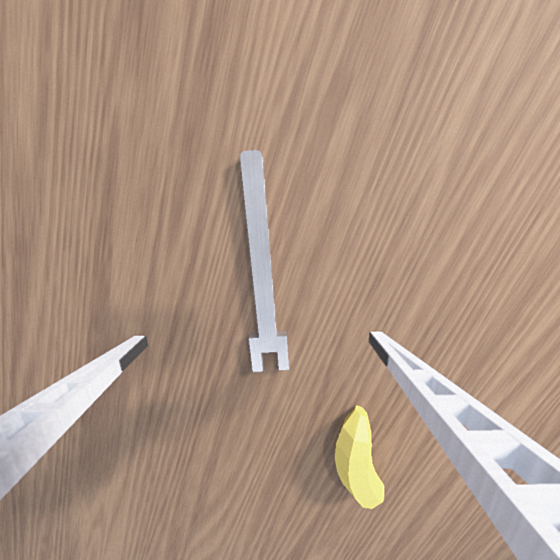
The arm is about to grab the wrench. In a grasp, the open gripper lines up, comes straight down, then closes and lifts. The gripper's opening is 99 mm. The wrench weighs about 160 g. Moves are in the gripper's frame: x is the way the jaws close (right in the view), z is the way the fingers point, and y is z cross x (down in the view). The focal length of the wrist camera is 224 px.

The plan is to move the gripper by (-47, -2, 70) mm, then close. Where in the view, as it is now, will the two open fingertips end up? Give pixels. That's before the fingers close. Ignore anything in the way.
(136, 287) and (269, 285)

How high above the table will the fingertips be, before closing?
5 mm

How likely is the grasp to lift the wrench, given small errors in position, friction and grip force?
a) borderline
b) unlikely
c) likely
b
